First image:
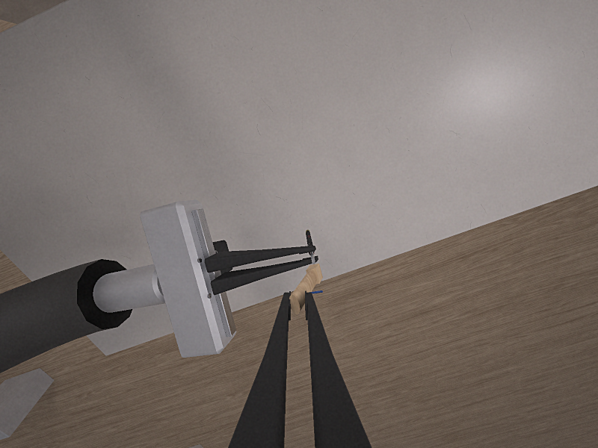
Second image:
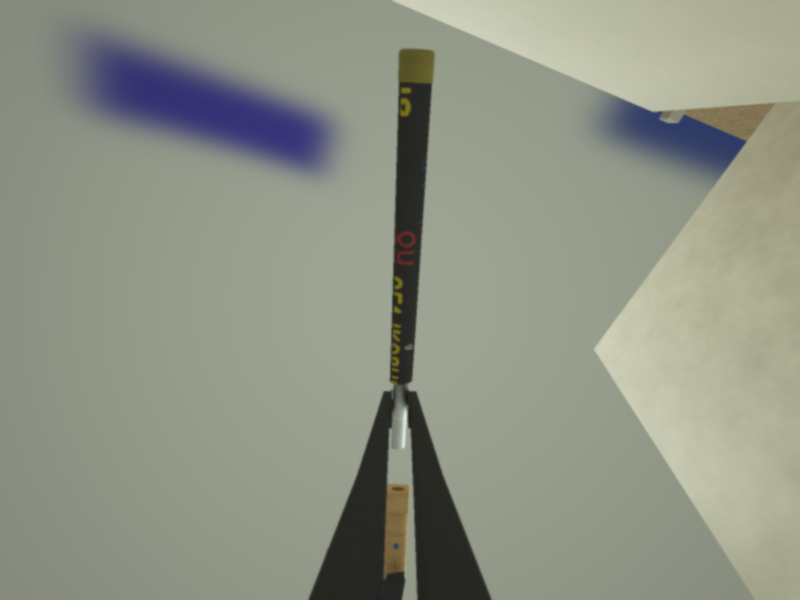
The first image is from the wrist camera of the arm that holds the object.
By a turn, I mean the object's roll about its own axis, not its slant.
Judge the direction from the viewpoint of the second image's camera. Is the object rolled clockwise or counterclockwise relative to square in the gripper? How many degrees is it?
clockwise, 15 degrees
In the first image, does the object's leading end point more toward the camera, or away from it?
away
